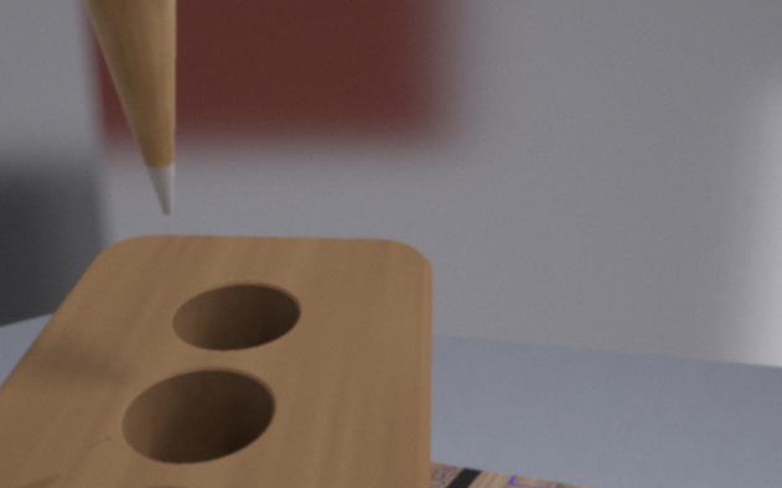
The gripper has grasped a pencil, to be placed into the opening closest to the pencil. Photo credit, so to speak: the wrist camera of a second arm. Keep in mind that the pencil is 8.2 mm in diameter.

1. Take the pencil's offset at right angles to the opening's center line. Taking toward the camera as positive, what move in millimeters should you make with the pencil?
1.7 mm
